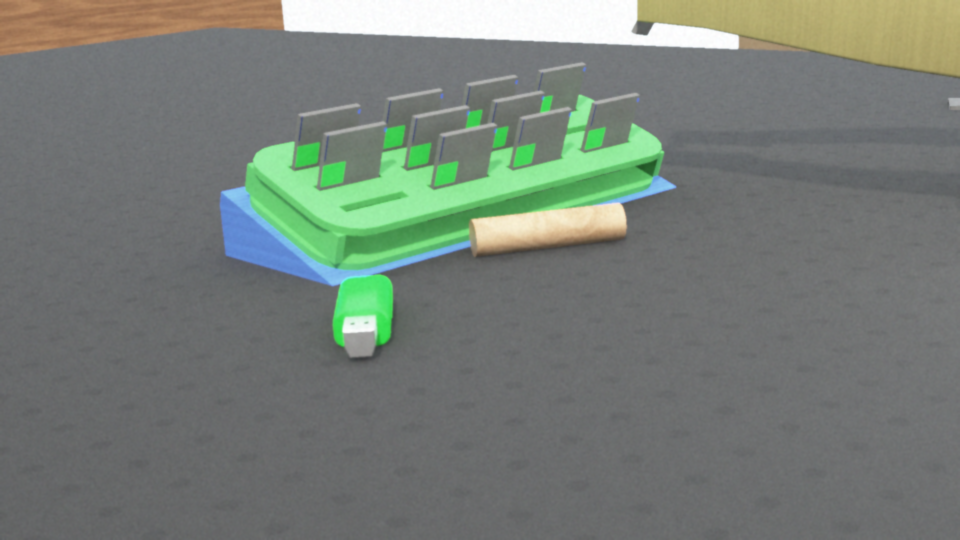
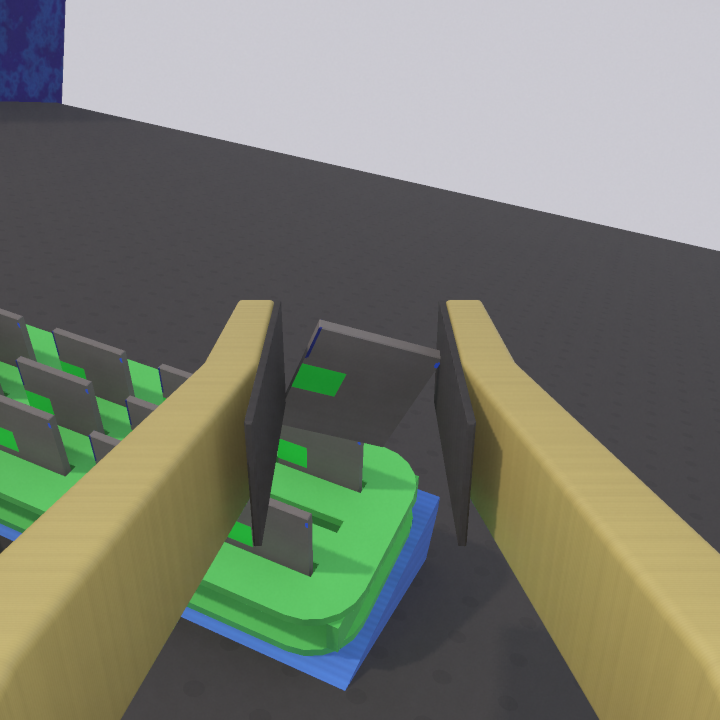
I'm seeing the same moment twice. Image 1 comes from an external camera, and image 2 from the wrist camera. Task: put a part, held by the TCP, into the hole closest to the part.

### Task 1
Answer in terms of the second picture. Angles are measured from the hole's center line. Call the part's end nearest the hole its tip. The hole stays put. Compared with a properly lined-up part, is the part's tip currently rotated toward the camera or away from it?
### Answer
The tip is rotated 12° away from the camera.

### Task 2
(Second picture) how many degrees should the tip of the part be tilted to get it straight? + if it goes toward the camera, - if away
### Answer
+12°

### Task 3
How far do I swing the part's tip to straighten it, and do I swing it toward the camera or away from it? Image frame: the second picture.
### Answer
12°, toward the camera

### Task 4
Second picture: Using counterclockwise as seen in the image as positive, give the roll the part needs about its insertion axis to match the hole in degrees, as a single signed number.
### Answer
-24

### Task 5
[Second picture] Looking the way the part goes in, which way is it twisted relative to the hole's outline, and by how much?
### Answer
Counterclockwise, 24°

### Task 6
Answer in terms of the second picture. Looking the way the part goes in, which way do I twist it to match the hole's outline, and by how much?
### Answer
Clockwise, 24°

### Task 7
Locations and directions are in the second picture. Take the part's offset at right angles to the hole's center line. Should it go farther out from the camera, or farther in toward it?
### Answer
Farther out from the camera, 12.3 mm.

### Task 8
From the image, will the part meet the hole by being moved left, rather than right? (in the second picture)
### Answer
Yes

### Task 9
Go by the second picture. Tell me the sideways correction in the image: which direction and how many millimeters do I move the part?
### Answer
Left, 8.4 mm

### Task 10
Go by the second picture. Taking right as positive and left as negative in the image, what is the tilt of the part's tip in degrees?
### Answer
-17°

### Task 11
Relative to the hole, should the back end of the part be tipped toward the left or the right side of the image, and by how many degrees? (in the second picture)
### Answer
Toward the left side, 17 degrees

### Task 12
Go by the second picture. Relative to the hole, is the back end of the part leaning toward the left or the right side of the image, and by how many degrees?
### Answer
Toward the right side, 17 degrees
